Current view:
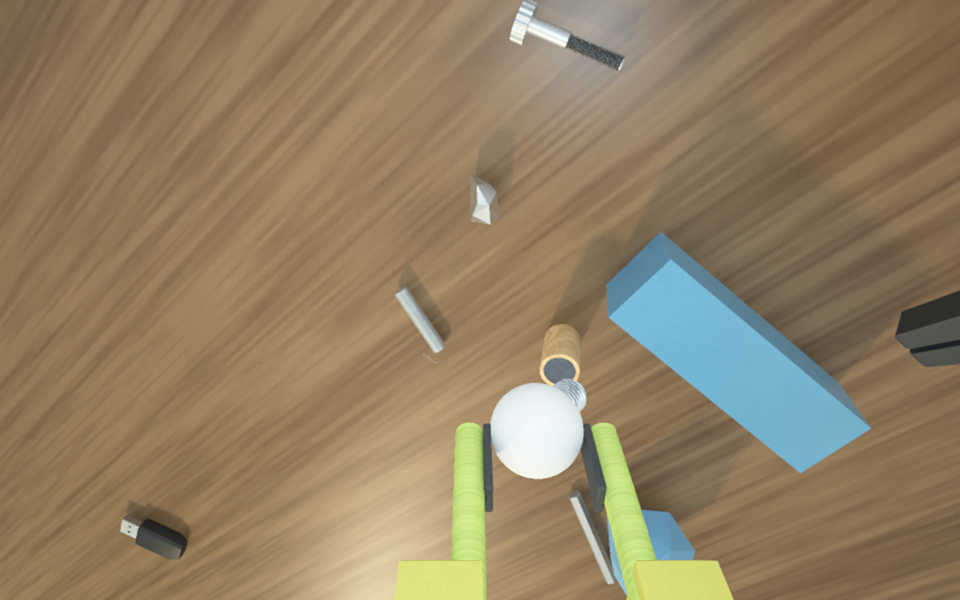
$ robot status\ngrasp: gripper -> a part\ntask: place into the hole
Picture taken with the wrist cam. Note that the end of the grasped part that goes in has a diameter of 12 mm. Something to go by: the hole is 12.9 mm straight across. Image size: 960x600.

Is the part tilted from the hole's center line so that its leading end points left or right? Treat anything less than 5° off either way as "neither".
Right

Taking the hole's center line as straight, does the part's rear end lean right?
No

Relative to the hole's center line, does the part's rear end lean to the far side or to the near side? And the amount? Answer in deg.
9° to the near side

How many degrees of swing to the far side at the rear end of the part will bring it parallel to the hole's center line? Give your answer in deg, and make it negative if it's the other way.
9

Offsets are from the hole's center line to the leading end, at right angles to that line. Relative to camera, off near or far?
Near

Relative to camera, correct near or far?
Far

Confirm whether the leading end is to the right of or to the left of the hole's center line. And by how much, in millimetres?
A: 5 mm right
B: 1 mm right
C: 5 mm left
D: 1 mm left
A

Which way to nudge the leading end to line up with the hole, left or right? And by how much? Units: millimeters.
5 mm left

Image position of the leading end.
[570, 394]

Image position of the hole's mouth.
[559, 371]

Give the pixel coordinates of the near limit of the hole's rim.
[560, 357]

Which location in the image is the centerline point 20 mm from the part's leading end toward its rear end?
[546, 419]

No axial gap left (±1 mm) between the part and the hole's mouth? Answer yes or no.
No

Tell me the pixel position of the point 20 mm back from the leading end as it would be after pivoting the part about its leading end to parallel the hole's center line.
[568, 432]

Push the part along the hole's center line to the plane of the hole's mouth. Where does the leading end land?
[573, 344]

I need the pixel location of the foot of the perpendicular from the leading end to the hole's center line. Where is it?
[554, 424]
